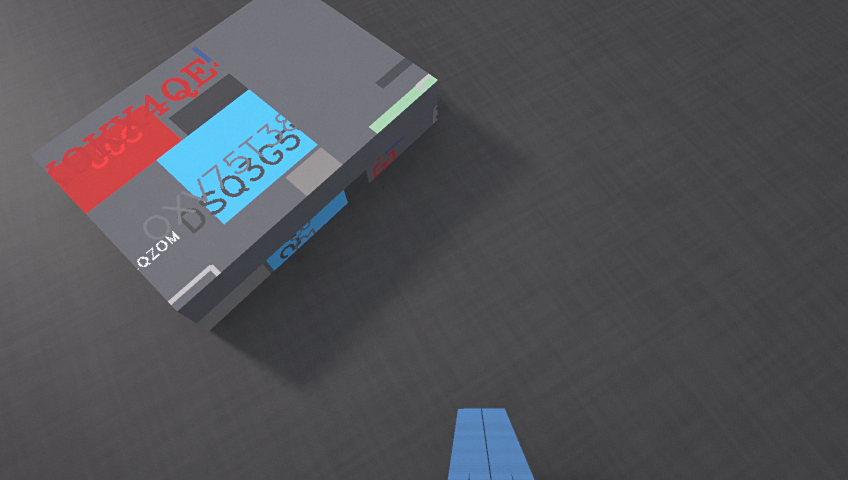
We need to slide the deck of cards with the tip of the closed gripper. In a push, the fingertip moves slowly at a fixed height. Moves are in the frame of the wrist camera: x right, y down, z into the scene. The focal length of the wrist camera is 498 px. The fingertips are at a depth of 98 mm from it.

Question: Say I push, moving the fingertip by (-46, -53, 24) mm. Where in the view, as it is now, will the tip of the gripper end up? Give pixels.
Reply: (282, 167)

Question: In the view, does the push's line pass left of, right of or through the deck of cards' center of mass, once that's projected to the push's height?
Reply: Through it

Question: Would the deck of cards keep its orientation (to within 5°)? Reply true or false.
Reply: true

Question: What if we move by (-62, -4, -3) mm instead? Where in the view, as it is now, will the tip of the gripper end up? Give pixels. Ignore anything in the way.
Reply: (156, 403)

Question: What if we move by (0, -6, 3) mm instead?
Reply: (479, 380)
